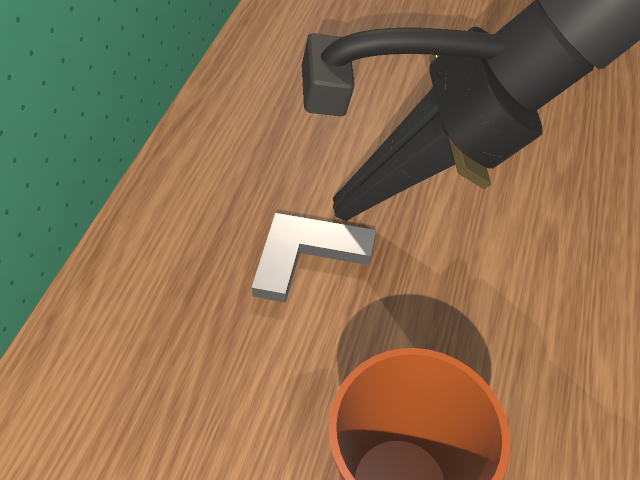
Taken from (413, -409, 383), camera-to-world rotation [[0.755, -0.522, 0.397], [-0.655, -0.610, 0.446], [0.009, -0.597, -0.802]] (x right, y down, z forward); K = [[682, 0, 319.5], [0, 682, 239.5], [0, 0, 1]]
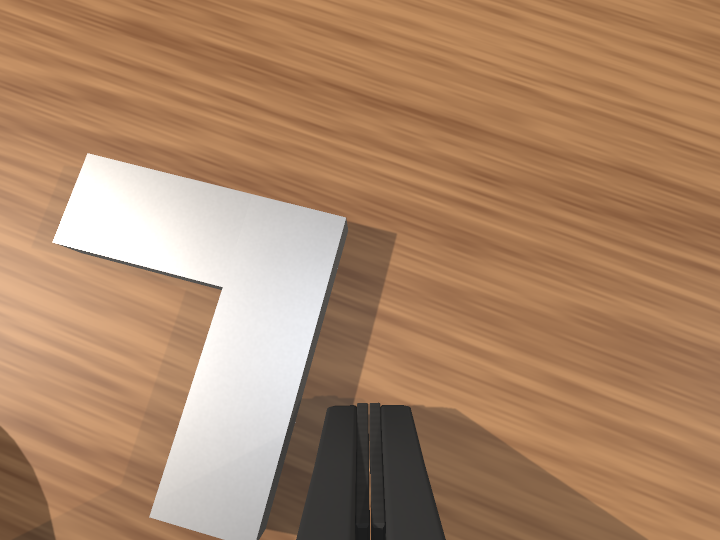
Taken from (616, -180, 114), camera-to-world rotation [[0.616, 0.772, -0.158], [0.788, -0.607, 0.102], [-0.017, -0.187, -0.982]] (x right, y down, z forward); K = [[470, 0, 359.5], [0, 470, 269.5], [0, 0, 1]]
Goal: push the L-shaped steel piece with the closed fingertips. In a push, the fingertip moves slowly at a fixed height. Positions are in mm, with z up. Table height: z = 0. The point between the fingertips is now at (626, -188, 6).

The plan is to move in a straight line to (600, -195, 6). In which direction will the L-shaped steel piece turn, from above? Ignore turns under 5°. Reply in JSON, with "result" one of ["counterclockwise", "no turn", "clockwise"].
{"result": "no turn"}

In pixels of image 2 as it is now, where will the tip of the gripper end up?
(272, 343)

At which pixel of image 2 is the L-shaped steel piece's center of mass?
(222, 308)

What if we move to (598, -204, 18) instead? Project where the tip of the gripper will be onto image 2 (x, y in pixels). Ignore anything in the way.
(221, 359)

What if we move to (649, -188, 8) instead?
(434, 507)

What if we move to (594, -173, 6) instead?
(334, 264)

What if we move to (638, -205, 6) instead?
(340, 513)
